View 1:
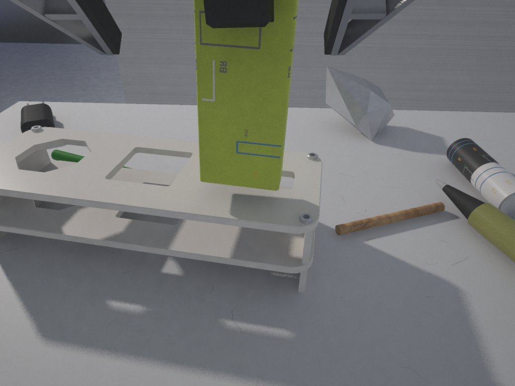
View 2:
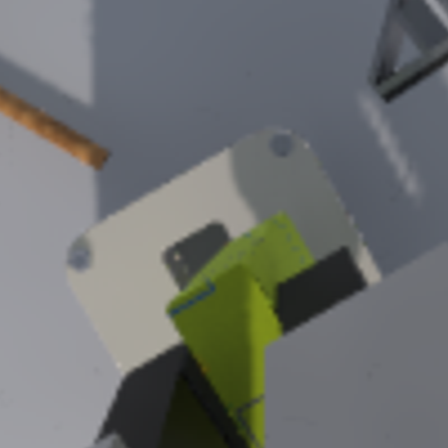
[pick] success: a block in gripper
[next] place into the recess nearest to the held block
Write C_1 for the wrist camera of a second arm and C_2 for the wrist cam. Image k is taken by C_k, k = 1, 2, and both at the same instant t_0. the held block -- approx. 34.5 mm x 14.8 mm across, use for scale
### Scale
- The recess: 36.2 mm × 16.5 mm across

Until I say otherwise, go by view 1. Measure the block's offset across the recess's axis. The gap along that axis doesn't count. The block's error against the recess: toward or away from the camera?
Toward
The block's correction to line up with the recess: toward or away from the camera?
Away
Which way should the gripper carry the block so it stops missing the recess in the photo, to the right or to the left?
It should carry it to the right.
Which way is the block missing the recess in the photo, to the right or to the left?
It's missing it to the left.
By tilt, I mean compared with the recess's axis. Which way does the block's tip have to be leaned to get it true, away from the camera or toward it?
Away
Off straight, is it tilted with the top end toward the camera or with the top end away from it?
Top away
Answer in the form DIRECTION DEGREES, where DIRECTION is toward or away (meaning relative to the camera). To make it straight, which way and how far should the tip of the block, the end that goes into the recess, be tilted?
away 5
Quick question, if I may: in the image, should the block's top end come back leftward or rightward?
It should come back 2° leftward.
